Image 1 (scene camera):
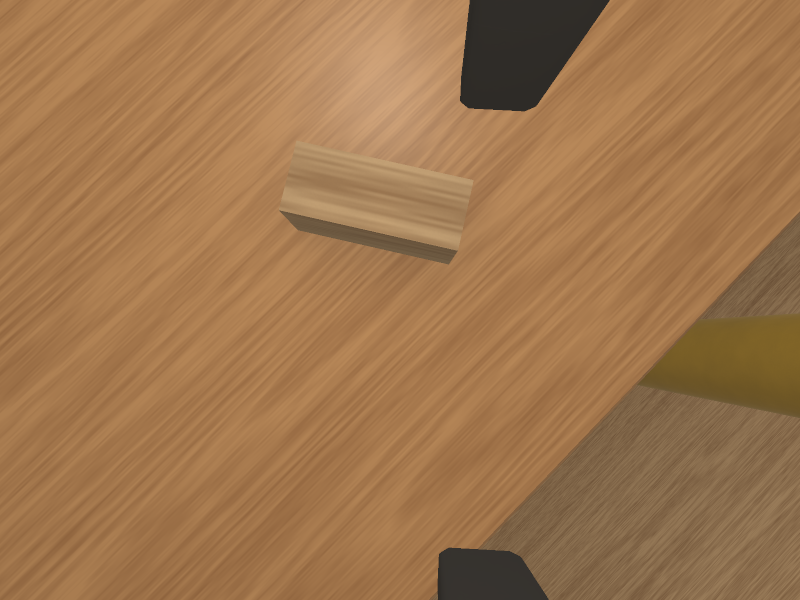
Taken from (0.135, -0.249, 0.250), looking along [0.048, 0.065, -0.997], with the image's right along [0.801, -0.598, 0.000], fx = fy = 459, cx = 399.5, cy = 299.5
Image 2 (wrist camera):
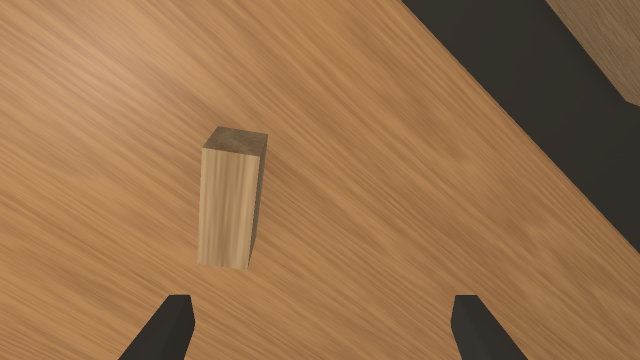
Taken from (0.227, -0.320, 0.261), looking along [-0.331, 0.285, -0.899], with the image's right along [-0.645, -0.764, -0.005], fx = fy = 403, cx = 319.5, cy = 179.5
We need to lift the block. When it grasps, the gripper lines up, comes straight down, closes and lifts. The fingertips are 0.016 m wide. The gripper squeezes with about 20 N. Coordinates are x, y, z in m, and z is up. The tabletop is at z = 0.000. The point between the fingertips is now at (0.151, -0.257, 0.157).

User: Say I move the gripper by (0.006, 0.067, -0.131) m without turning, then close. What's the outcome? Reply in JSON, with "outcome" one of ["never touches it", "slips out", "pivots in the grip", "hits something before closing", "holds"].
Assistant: {"outcome": "holds"}

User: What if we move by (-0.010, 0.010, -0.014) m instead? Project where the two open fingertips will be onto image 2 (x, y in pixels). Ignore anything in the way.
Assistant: (206, 310) and (433, 310)
